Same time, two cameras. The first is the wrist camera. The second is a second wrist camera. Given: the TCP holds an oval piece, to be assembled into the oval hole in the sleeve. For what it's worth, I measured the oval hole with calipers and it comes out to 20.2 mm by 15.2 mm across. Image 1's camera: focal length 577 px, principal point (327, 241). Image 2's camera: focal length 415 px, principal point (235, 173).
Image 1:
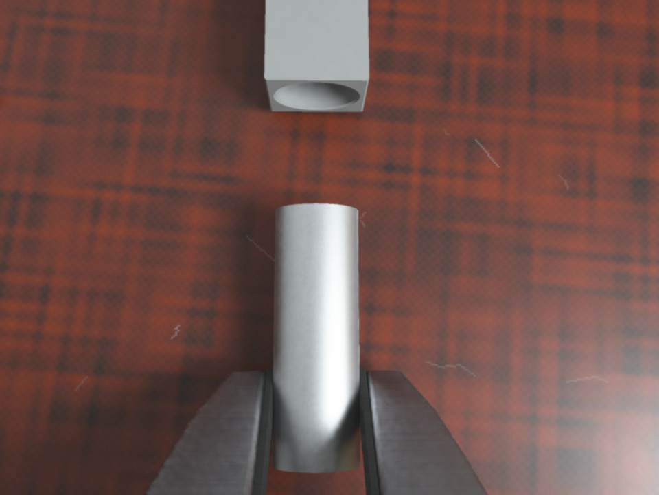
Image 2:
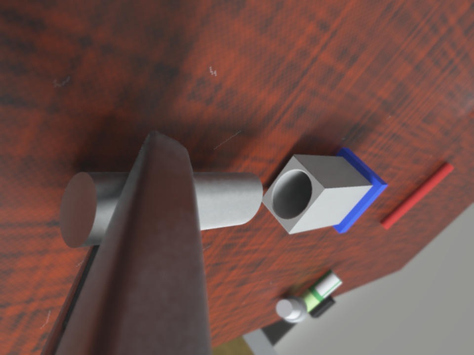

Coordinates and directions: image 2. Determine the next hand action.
It's lined up and straight, so push it straight in.
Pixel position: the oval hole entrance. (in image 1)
(316, 96)
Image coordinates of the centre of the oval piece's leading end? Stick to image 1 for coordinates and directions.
(316, 210)
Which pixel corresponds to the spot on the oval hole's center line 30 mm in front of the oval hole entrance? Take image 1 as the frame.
(316, 217)
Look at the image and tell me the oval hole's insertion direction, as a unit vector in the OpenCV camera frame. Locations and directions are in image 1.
[0.00, -0.98, 0.18]
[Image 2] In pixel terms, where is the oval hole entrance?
(291, 194)
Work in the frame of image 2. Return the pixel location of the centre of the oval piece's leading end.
(242, 198)
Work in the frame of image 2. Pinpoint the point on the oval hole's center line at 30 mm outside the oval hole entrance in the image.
(239, 198)
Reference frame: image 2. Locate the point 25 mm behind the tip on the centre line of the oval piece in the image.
(184, 202)
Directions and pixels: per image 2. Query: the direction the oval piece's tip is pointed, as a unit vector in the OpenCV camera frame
[0.66, 0.00, 0.75]
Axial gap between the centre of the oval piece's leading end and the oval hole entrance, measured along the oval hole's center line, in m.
0.0284 m
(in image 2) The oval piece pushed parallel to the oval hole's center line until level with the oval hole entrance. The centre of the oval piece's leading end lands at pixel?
(291, 194)
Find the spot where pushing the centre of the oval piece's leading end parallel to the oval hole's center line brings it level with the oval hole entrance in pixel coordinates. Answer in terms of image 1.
(316, 96)
